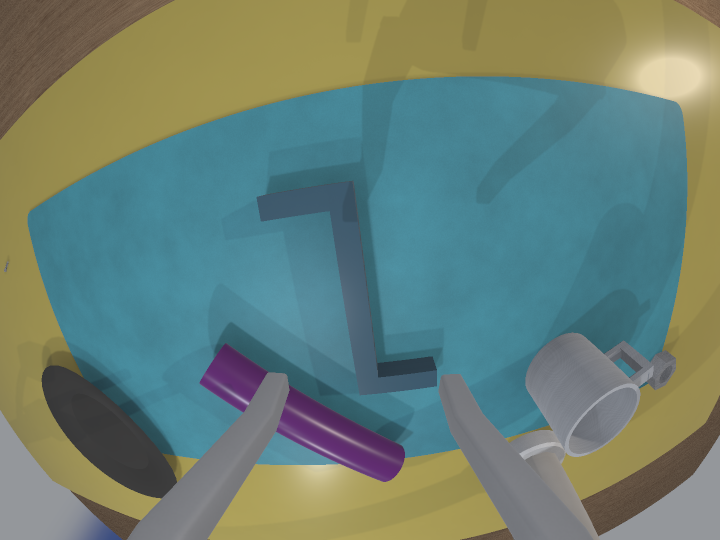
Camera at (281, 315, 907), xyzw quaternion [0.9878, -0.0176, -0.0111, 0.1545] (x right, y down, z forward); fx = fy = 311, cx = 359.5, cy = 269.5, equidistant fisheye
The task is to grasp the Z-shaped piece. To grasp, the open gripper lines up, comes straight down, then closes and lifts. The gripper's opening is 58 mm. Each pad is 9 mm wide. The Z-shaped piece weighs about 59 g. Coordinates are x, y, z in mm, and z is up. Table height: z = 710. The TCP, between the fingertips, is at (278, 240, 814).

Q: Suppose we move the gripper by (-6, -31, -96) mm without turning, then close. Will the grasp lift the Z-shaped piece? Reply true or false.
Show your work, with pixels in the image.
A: Open fingertips: (316, 332) and (399, 332)
Their height above the table: 8 mm
Way in: clear.
The fingers overlap it by 11 mm from their tips.
Width at the pads: 15 mm
Once gripped, the pads press on it about 5° from head-on.
Weight: about 59 g
Center of mass: (356, 298), 27 mm horizontally from the middle of where it's gripped
The pads can hold that.
Answer: true
